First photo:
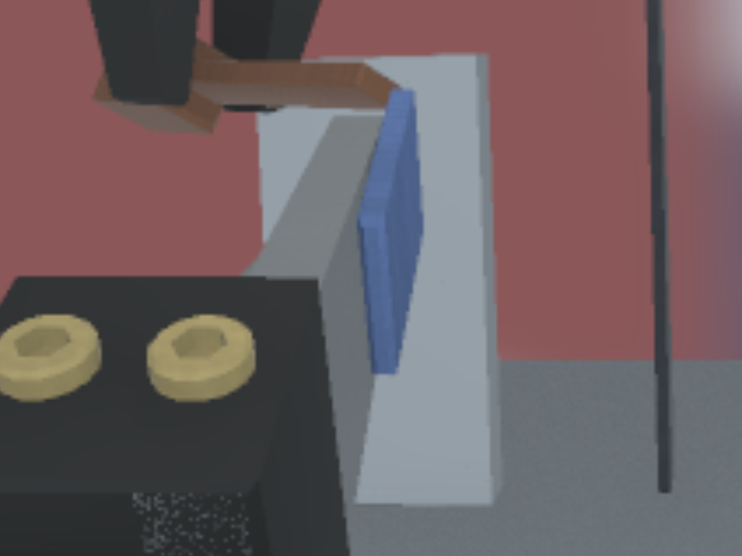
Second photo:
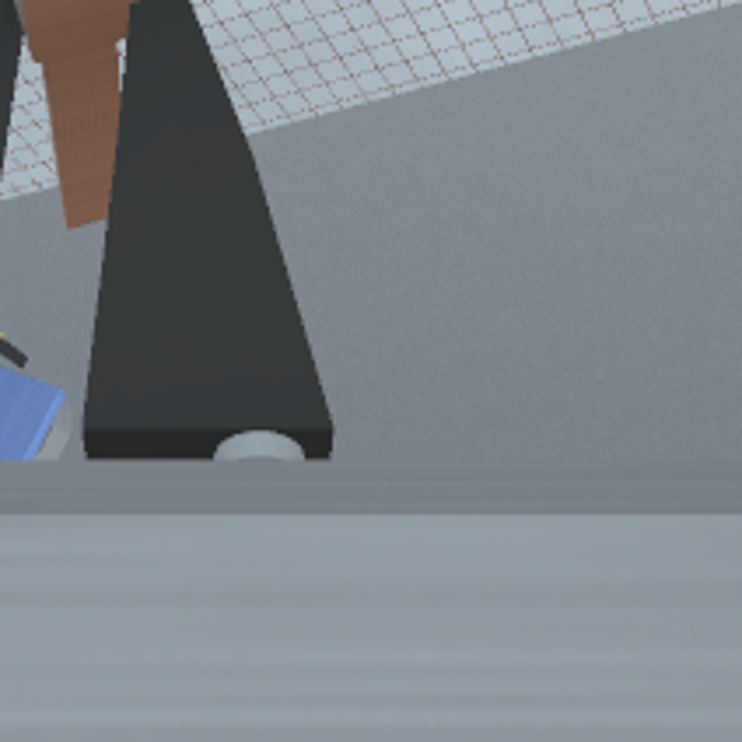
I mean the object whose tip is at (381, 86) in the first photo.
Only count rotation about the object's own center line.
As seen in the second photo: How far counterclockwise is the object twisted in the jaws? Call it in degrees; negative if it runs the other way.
+20

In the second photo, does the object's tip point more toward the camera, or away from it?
Away

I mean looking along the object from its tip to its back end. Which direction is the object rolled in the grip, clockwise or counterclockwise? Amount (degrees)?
Clockwise, 20°

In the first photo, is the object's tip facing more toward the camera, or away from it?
Toward

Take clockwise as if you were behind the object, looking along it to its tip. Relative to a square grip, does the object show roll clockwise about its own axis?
No
